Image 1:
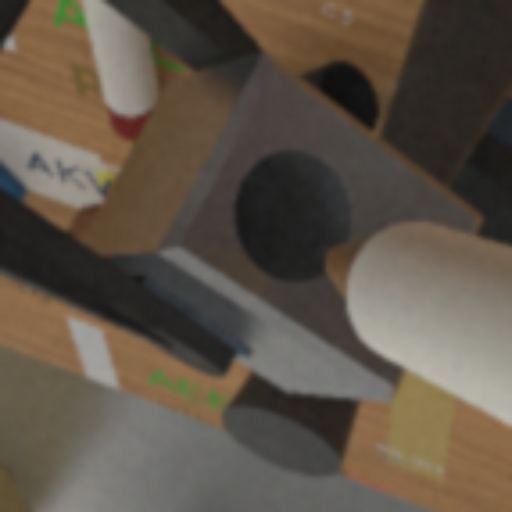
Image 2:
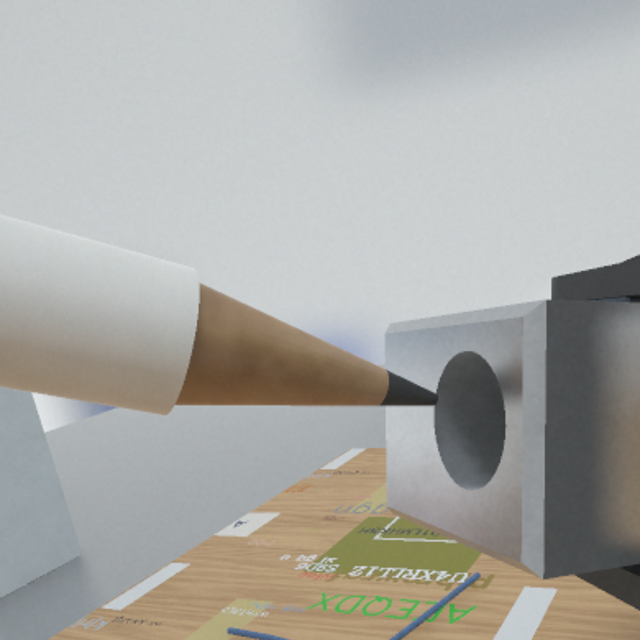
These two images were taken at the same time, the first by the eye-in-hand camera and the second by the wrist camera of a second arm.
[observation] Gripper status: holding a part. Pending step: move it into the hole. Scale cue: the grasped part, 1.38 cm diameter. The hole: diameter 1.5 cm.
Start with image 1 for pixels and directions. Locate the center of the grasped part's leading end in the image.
(322, 254)
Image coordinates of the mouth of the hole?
(294, 216)
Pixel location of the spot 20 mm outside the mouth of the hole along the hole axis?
(380, 207)
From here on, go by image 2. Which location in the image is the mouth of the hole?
(466, 421)
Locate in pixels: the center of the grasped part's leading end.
(434, 399)
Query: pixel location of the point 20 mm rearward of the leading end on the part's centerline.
(266, 361)
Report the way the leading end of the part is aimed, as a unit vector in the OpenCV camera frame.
[0.86, 0.16, 0.48]
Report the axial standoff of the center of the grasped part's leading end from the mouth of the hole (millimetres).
1
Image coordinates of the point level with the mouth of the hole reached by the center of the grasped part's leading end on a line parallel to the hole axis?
(445, 399)
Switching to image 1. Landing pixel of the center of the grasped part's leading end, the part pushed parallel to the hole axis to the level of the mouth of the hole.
(317, 254)
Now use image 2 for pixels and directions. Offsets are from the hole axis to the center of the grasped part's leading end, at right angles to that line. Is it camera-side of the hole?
No.
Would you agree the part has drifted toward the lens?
No
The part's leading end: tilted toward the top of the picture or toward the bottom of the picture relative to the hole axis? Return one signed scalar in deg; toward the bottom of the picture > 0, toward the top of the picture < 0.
12
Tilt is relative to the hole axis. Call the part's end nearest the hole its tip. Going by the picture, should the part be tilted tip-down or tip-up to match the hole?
tip-up
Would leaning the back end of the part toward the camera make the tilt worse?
Yes
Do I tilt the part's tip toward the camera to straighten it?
Yes.
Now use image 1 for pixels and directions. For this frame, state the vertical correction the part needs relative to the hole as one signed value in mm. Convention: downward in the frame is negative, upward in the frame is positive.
+5 mm
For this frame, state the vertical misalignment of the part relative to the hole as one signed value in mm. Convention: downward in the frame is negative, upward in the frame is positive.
-5 mm
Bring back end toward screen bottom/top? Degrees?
Toward screen top, 8°
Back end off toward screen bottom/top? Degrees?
Toward screen bottom, 8°
